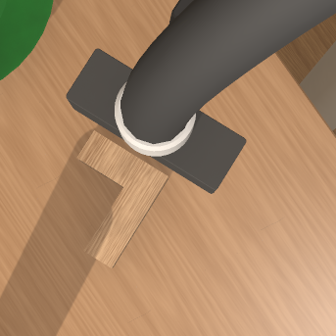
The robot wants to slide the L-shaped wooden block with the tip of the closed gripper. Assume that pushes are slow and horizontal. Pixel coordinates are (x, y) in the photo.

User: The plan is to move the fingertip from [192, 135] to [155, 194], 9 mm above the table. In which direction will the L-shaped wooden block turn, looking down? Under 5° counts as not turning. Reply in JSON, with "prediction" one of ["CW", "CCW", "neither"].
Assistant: {"prediction": "CW"}
